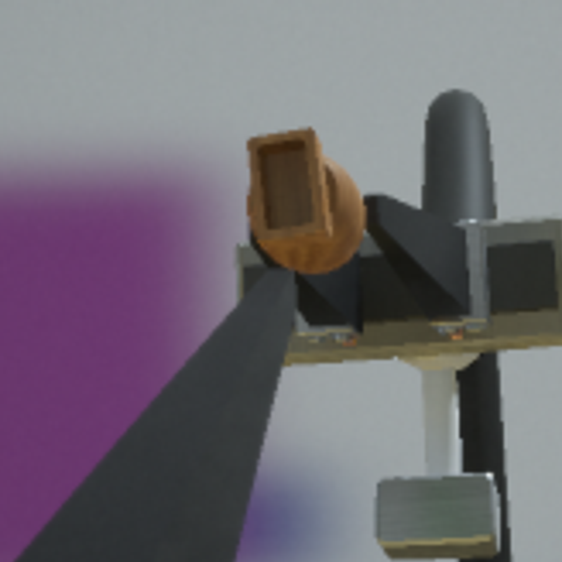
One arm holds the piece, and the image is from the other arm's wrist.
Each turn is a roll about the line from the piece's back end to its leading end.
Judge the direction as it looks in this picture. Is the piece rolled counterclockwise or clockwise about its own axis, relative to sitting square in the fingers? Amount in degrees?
Counterclockwise, 5 deg
